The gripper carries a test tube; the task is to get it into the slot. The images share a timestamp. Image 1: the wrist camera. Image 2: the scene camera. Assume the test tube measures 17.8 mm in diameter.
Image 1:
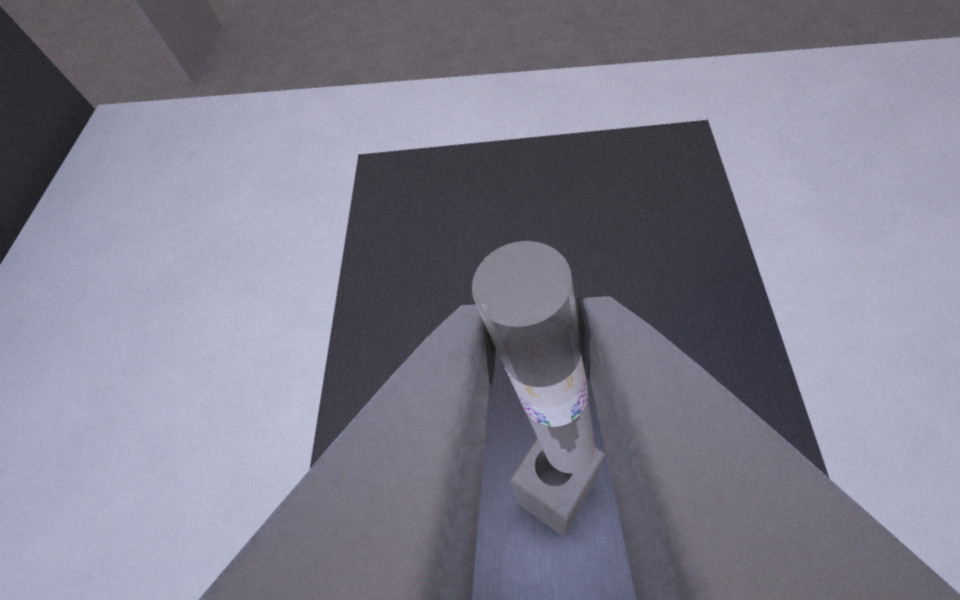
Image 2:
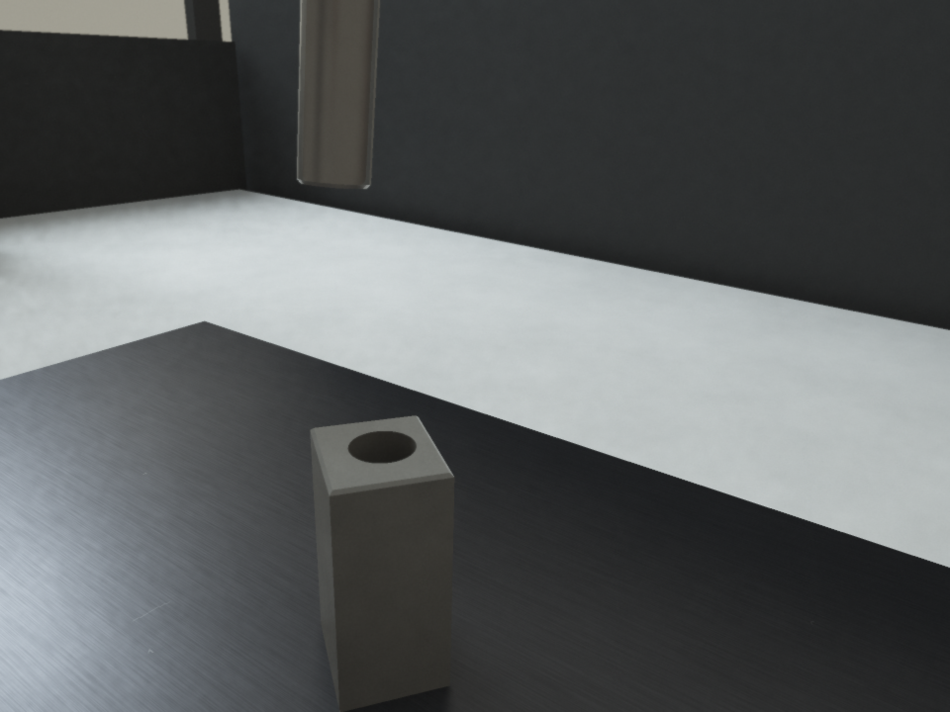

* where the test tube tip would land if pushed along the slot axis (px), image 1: (565, 487)
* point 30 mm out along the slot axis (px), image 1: (554, 450)
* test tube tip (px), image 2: (334, 185)

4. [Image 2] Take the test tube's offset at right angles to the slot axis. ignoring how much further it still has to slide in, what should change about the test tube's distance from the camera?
make it closer

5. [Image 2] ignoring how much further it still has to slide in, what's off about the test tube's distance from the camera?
it's too far
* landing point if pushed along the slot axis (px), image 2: (344, 442)

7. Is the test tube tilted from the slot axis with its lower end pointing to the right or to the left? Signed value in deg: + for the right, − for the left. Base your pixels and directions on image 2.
-4

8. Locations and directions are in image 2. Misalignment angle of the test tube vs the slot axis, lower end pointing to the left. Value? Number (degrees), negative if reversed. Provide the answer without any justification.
4
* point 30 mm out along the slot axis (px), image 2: (380, 344)
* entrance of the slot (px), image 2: (382, 446)
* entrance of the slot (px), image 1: (554, 466)

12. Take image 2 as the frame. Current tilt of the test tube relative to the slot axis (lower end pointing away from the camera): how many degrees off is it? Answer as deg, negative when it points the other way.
-4

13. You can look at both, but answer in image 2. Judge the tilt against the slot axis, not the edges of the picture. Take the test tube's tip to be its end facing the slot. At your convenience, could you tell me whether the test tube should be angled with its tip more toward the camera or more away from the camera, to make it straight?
Away
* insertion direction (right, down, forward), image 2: [-0.03, 0.93, 0.36]
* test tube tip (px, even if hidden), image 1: (569, 448)

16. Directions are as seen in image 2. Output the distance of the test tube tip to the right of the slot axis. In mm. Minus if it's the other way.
-10

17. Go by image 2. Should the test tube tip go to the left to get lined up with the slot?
no
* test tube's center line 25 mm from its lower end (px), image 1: (563, 428)
